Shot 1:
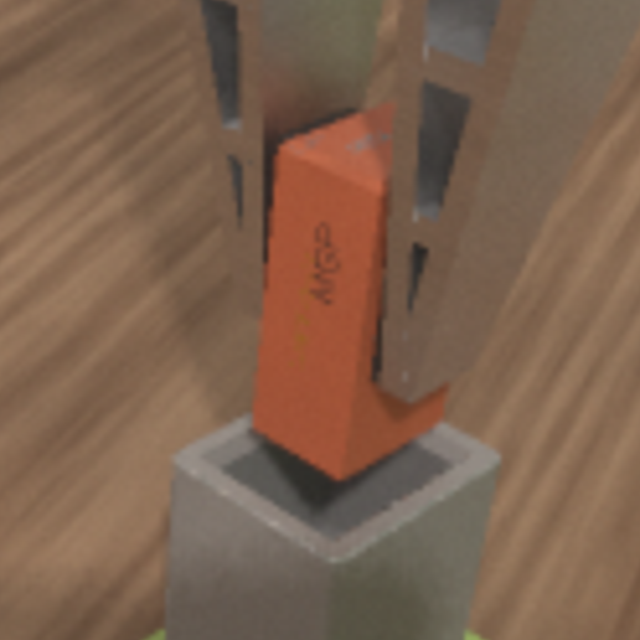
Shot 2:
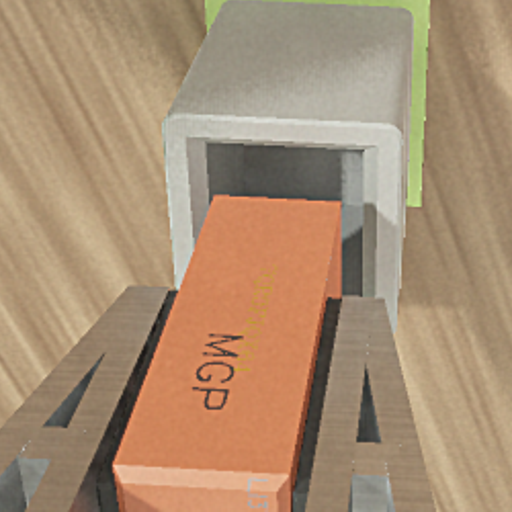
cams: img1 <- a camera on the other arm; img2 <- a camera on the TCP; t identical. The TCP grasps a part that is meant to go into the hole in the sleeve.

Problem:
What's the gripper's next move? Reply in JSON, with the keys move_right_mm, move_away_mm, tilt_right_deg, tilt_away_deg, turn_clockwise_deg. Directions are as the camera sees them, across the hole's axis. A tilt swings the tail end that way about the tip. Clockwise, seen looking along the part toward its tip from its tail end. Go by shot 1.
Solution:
{"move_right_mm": -0.6, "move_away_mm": -0.9, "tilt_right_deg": -1, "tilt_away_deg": 0, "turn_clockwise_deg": 0}
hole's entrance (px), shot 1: (338, 454)
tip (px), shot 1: (346, 430)
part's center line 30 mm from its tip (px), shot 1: (380, 188)
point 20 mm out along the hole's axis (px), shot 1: (357, 302)
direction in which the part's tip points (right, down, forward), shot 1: [-0.05, 0.81, 0.59]
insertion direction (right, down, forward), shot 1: [-0.04, 0.81, 0.59]
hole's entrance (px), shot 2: (284, 234)
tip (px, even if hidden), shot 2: (281, 259)
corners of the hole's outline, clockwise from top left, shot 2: (201, 150), (362, 158), (360, 312), (212, 305)
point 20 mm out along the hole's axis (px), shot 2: (250, 368)
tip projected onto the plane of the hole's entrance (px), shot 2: (285, 242)
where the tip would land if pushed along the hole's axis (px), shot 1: (343, 451)

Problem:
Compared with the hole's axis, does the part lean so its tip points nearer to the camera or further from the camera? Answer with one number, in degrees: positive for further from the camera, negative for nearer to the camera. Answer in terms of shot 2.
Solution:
-1
